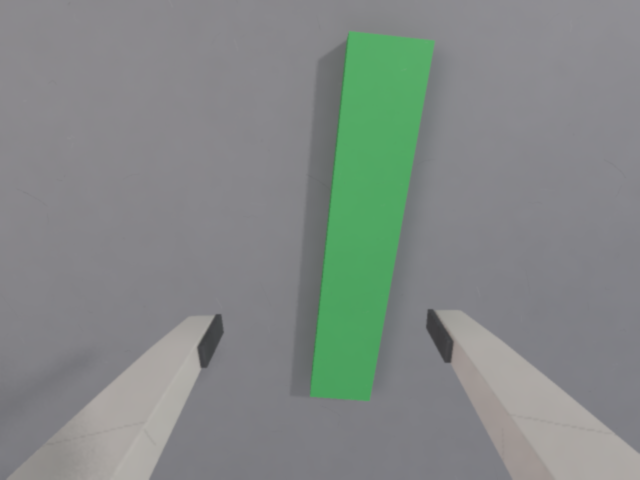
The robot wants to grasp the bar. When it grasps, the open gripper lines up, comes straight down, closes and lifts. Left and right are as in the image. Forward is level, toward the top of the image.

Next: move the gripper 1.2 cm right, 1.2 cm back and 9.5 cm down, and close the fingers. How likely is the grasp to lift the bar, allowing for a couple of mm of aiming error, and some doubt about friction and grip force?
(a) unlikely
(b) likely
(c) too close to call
c

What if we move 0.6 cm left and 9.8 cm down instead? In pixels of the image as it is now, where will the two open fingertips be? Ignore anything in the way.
[260, 229] and [364, 227]

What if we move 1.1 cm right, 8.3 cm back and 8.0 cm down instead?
[291, 367] and [390, 365]

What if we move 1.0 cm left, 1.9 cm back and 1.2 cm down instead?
[208, 348] and [380, 345]

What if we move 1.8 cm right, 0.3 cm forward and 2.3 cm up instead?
[272, 368] and [538, 363]
